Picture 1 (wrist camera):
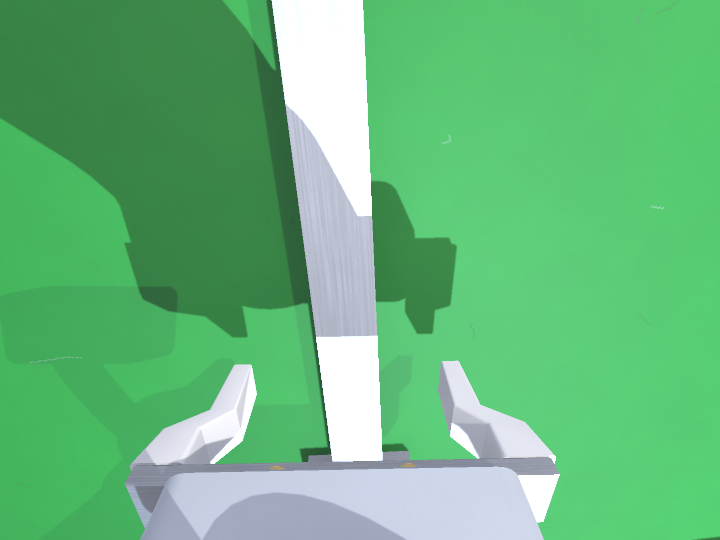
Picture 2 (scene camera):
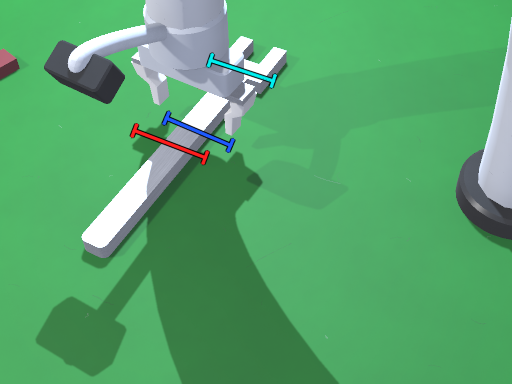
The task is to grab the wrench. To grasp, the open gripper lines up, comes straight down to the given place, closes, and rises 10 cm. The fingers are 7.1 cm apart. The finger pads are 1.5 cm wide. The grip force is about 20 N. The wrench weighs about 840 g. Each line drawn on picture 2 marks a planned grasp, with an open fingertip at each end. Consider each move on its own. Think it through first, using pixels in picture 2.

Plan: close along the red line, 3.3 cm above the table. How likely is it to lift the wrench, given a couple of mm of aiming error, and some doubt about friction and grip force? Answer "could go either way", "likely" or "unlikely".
Open fingertips: (134, 130) and (205, 157)
Way in: clear.
Between the pads: nothing. They close 1.9 cm short of it.
Answer: unlikely

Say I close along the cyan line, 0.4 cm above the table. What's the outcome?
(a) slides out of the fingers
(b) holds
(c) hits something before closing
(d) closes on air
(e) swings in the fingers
Open fingertips: (210, 60) and (273, 81)
Way in: clear.
The fingers overlap it by 1.0 cm from their tips.
Width at the pads: 5.1 cm
Once gripped, the pads press on it head-on.
Weight: about 840 g
Center of mass: (196, 127), 9.5 cm horizontally from the middle of where it's gripped
That's more twist than the pads can resist.
Answer: e
